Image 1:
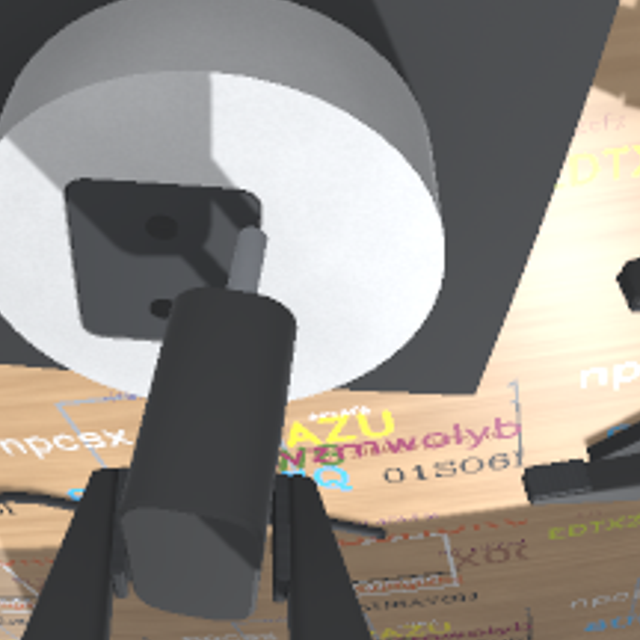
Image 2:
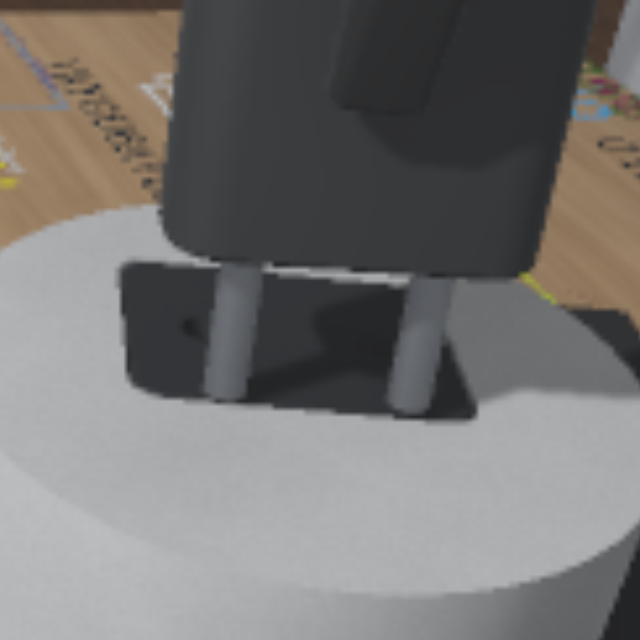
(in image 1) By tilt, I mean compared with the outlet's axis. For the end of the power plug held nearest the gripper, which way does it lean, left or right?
left

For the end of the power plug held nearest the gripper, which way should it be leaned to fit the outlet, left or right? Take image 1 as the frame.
right

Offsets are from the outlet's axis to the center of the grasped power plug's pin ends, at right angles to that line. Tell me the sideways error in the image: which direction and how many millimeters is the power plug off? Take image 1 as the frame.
Right, 13.8 mm

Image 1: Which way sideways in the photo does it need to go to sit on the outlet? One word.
left

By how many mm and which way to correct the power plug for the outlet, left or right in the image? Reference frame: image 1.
13.8 mm left

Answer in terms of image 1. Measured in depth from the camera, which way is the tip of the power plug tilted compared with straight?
Toward the camera
